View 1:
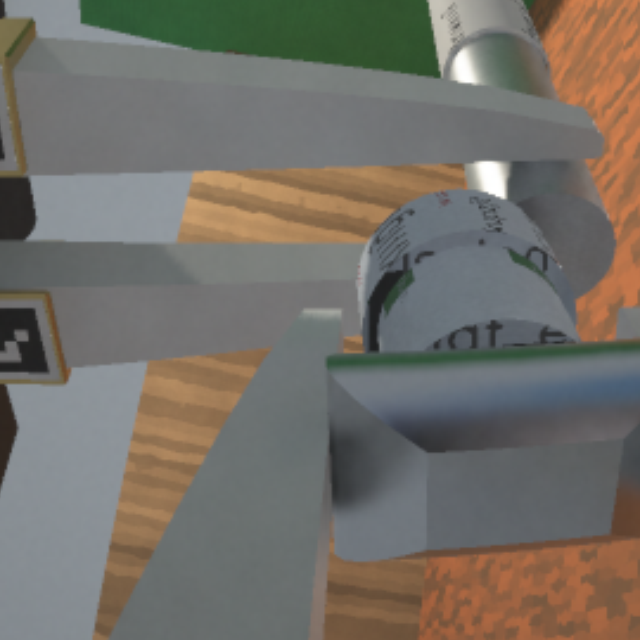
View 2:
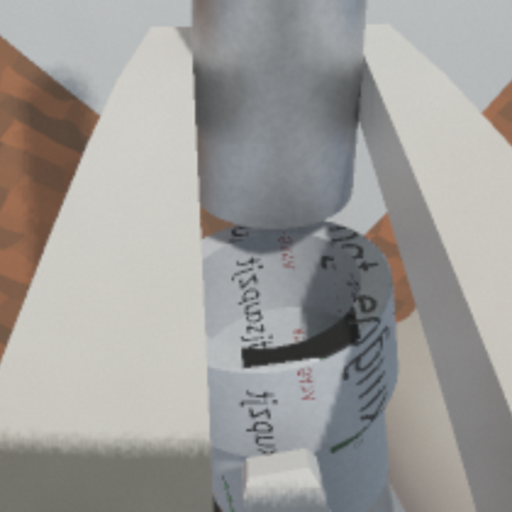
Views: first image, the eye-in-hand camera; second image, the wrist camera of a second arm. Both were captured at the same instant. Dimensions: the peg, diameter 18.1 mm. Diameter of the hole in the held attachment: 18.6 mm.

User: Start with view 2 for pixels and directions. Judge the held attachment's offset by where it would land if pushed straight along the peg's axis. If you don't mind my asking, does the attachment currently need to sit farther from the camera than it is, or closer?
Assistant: farther
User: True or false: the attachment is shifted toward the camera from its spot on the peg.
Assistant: True
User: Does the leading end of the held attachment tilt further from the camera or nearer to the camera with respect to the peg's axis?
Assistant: nearer
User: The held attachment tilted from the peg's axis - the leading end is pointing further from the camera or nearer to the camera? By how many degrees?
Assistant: nearer, 3.9°
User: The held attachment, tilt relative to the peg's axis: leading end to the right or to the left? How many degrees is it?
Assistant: left, 9.2°
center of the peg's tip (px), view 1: (549, 252)
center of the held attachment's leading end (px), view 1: (455, 280)
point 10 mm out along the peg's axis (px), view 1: (562, 297)
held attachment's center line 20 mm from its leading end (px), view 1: (480, 359)
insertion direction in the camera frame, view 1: [-0.05, -0.46, 0.89]
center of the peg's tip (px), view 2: (271, 185)
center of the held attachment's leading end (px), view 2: (270, 286)
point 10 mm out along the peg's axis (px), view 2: (267, 257)
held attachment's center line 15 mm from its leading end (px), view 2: (286, 385)
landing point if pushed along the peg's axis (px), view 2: (272, 249)
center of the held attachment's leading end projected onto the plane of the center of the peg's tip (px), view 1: (452, 258)
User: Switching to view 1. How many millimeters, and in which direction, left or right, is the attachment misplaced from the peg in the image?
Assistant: 13 mm, left
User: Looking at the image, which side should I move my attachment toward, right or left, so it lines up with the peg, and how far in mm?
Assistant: Right, 13 mm
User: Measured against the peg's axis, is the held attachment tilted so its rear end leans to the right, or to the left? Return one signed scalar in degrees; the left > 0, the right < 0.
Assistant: -5.1
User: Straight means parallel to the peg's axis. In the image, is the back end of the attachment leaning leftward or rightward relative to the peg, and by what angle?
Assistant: Rightward, 5.1°
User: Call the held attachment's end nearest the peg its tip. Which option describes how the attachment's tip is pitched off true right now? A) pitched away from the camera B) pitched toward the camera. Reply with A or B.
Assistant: A
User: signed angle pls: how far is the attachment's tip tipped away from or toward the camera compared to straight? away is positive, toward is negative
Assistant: +8.7°
